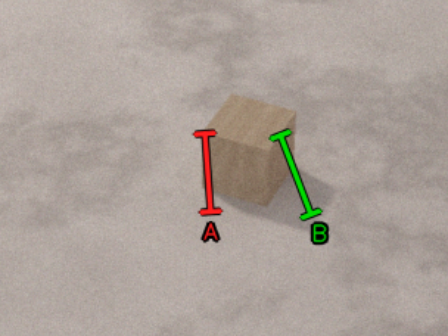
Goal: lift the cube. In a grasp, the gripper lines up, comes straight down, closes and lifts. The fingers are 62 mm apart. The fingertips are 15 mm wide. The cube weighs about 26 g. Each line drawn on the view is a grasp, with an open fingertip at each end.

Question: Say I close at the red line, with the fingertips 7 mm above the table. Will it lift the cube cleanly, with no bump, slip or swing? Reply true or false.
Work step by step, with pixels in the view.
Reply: Open fingertips: (204, 133) and (210, 211)
Way in: clear.
The fingers overlap it by 28 mm from their tips.
They meet a corner or a slope.
That's too steep for friction to hold.
Answer: false
